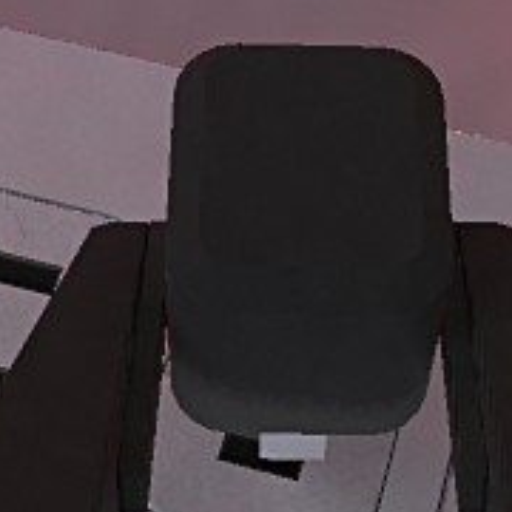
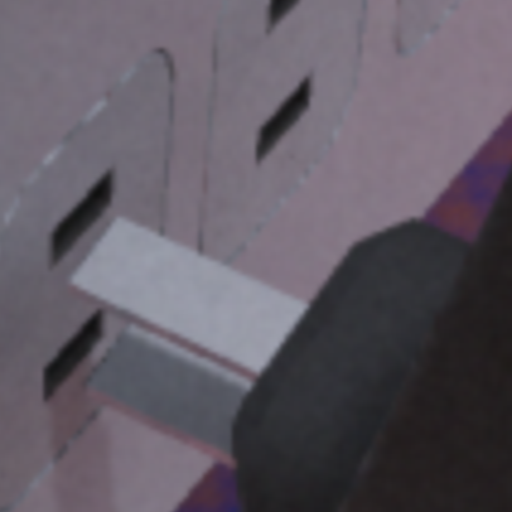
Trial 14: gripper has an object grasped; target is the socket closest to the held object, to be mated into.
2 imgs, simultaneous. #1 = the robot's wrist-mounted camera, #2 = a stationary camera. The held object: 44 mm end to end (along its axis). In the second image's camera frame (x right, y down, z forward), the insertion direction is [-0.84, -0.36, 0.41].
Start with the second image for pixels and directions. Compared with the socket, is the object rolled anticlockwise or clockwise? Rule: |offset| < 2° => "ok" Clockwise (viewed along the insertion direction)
Anticlockwise

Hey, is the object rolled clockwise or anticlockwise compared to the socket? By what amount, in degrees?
Anticlockwise, 15°

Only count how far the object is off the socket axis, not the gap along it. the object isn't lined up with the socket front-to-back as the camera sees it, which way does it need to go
back, away from the camera

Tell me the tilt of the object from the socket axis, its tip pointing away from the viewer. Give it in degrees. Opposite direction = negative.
1

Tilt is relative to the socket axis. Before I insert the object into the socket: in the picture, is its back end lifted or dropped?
Dropped

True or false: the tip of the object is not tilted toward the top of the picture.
False
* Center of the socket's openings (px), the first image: (279, 396)
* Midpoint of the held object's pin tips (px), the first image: (291, 393)
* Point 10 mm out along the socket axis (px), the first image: (278, 352)
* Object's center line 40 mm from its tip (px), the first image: (308, 182)
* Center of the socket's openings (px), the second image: (77, 285)
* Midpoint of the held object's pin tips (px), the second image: (98, 305)
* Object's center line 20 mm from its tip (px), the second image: (347, 424)
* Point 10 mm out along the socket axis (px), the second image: (202, 339)
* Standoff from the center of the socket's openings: 2 mm
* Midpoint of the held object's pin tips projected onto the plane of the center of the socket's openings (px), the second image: (67, 292)
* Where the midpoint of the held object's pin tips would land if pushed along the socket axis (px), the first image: (292, 404)
